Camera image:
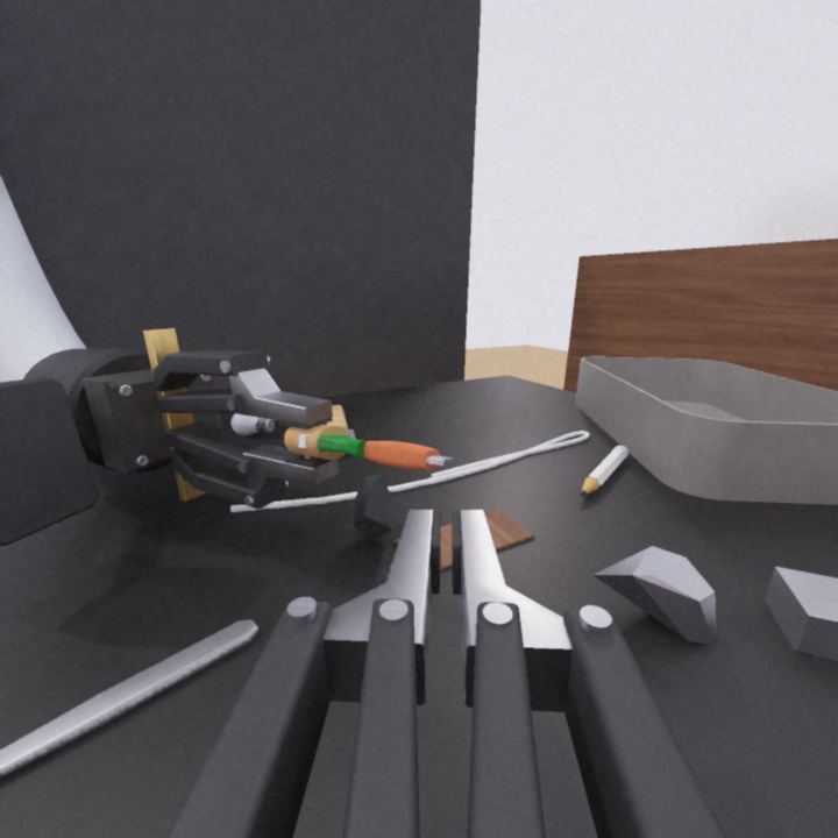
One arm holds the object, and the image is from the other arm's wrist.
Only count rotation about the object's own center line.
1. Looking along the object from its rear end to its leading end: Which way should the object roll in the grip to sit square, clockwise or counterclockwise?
clockwise
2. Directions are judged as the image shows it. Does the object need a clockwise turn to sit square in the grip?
no
